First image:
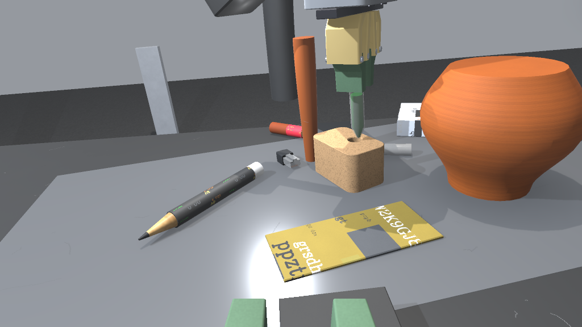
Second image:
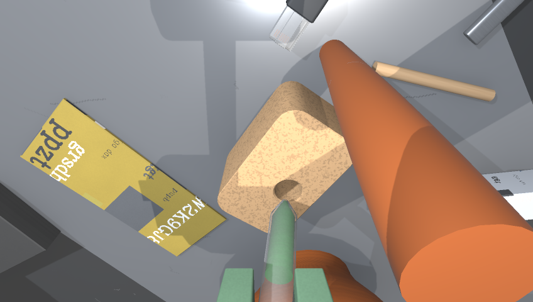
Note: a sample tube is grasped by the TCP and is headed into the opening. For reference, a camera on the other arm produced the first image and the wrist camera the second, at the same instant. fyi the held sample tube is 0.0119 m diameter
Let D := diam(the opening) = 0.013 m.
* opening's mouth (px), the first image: (355, 139)
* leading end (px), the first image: (358, 137)
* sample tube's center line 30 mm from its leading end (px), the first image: (357, 106)
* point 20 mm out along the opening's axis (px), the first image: (354, 118)
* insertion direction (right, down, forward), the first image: [0.09, 0.91, 0.41]
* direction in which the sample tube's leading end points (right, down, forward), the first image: [0.13, 0.87, 0.48]
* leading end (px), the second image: (285, 201)
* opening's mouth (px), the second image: (288, 191)
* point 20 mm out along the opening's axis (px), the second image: (290, 222)
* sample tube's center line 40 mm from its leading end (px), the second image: (279, 272)
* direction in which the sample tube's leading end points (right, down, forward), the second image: [0.10, -0.51, 0.86]
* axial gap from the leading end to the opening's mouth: 2 mm
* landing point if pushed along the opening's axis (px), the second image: (284, 198)
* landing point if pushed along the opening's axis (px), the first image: (358, 140)

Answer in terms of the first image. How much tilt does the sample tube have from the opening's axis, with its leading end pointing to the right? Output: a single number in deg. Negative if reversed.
2

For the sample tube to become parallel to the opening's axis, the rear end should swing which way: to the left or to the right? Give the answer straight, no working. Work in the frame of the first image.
right

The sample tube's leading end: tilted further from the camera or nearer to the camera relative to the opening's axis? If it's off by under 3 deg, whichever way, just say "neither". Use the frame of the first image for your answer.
further

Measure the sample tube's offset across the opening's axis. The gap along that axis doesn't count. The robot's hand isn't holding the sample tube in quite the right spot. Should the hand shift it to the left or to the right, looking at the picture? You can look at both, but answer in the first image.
It should shift it to the left.

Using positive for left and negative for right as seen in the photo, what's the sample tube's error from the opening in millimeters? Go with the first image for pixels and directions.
-3 mm

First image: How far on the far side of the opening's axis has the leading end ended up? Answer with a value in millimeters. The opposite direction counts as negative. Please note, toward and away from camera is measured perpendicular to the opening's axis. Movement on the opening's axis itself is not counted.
-3

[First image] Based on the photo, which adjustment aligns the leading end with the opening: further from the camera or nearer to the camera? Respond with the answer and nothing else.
further

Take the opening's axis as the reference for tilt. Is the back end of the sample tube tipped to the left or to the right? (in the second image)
left

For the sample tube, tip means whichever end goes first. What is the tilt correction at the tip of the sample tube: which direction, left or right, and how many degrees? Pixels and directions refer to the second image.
Left, 5°

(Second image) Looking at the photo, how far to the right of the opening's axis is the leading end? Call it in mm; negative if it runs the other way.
-2

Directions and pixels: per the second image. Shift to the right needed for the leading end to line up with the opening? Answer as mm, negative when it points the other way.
2
